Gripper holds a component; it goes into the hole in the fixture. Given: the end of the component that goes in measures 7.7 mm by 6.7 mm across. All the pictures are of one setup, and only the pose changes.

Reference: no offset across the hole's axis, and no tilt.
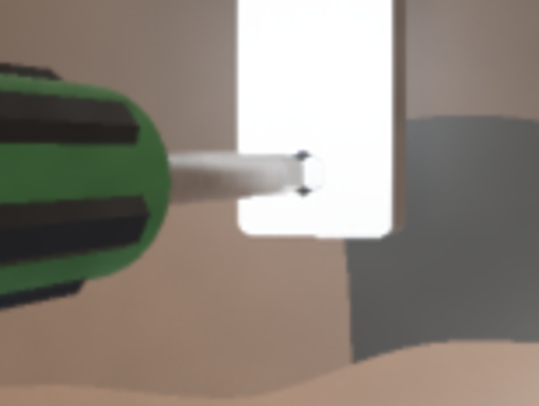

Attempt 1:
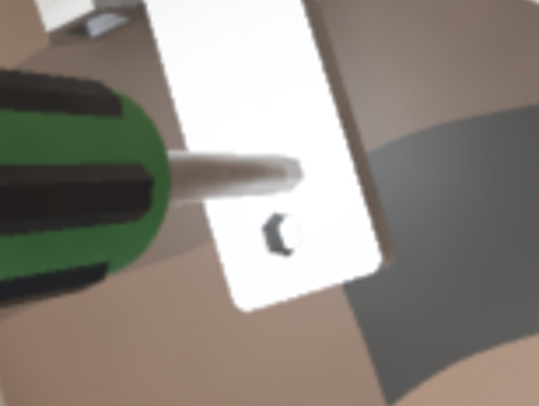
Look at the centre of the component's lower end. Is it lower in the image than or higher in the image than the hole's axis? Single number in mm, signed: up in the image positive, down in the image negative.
11.1

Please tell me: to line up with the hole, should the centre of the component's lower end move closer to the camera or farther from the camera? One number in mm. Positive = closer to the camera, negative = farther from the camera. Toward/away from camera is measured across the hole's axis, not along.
-4.8

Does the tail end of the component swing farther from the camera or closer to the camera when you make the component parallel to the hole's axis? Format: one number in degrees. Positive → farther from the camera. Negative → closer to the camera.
1

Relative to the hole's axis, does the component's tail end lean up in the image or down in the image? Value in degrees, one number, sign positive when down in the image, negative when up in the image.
0

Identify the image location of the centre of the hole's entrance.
(281, 234)
